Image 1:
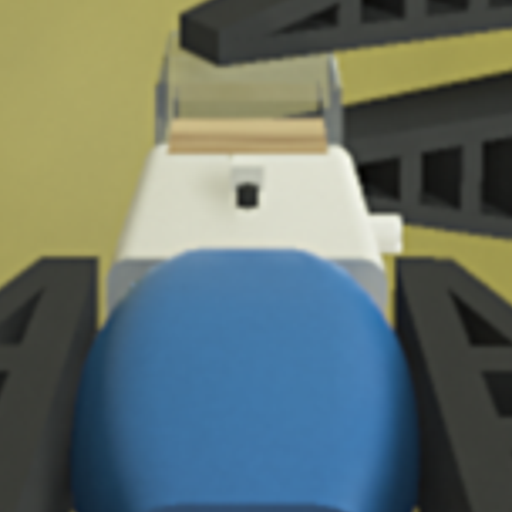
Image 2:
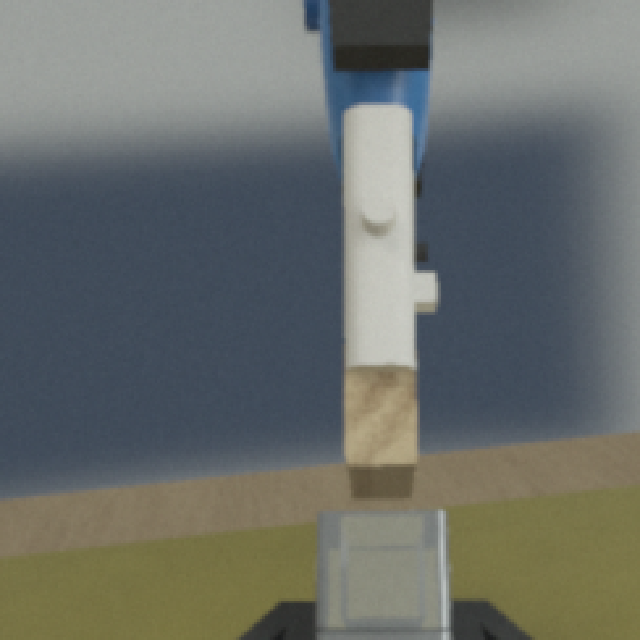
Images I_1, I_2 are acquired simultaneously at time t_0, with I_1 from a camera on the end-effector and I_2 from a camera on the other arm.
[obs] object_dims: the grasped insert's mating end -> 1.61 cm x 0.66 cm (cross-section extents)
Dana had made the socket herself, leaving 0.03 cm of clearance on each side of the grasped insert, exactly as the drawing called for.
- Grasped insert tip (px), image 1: (247, 147)
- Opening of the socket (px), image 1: (248, 132)
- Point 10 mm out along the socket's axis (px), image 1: (247, 163)
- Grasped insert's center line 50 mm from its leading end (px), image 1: (245, 386)
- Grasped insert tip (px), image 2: (381, 483)
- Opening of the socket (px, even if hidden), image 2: (382, 532)
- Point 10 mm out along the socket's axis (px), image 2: (381, 432)
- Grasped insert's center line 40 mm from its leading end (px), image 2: (377, 134)
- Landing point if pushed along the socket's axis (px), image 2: (382, 532)
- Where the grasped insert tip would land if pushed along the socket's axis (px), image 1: (248, 132)
